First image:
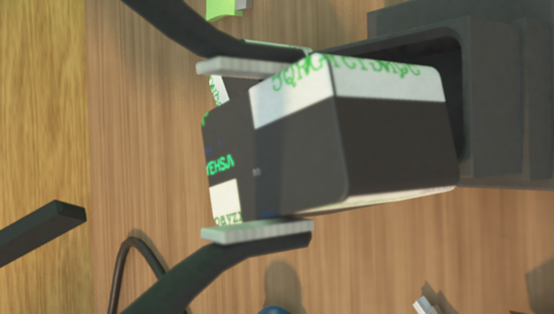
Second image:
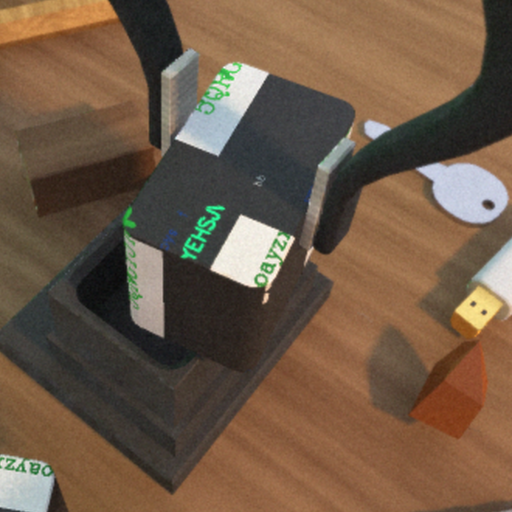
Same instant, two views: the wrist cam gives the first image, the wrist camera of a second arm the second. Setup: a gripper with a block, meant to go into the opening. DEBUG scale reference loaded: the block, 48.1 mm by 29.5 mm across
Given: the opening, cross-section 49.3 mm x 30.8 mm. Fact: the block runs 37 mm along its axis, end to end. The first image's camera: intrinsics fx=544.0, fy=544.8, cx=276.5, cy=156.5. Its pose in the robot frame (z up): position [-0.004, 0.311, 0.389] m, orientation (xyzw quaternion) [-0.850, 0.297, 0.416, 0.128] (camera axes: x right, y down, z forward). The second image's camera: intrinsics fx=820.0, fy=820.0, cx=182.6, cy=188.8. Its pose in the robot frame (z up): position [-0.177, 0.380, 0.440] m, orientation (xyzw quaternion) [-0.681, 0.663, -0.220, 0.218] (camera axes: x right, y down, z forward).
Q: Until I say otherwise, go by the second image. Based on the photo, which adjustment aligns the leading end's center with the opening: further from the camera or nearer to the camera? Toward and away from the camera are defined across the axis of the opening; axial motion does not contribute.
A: Further

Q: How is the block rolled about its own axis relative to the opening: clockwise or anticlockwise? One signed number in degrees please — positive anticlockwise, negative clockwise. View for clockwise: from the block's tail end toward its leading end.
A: 12.0

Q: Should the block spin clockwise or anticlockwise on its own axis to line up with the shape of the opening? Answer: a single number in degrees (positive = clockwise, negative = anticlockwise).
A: 12.0

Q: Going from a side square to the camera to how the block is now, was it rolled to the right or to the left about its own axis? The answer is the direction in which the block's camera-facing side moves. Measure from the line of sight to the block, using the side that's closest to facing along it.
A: Left

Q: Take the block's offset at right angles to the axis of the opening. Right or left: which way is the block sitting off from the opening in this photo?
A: right

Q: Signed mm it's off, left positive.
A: -10.7 mm

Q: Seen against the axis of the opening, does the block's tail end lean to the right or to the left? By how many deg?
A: 0.0°

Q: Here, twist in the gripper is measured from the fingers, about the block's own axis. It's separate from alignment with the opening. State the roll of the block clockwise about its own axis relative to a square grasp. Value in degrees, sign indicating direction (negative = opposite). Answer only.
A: -12.0
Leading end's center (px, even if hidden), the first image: [373, 147]
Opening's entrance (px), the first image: [377, 106]
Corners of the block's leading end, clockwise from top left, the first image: [306, 118], [436, 64], [462, 186], [322, 214]
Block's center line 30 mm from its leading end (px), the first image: [284, 150]
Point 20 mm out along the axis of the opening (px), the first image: [323, 103]
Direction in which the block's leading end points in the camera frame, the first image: [0.78, -0.03, 0.62]
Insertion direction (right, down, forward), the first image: [0.78, -0.03, 0.62]
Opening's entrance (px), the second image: [187, 253]
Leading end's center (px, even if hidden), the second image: [233, 261]
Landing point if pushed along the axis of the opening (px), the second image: [232, 273]
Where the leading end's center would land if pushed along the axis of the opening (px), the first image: [385, 147]
